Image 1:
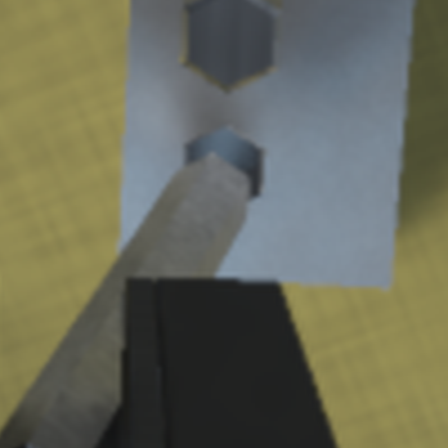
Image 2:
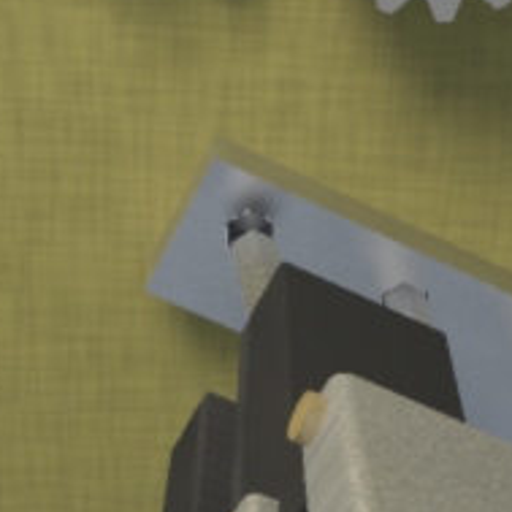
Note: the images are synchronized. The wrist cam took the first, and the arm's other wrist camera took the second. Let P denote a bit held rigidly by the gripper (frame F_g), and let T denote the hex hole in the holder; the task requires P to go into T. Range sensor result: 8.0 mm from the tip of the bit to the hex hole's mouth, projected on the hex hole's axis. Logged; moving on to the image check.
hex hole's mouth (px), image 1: (223, 169)
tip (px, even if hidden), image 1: (212, 193)
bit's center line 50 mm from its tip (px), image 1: (100, 376)
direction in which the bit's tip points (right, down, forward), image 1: [0.17, -0.31, 0.93]
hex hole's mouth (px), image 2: (249, 235)
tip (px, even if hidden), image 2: (253, 252)
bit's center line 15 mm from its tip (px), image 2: (263, 283)
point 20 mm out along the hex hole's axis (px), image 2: (251, 289)
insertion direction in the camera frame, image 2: [-0.04, -0.42, 0.91]
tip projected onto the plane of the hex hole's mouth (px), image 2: (253, 231)
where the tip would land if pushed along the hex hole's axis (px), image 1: (214, 167)
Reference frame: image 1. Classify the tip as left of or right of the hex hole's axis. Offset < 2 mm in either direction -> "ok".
ok
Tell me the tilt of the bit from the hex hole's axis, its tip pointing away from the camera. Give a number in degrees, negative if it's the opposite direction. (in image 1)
1
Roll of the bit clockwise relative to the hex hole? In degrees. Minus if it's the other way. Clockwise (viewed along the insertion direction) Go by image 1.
0
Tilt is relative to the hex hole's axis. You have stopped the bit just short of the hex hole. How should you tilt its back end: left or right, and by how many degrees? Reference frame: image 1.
Right, 8°
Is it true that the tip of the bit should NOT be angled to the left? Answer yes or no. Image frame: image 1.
no
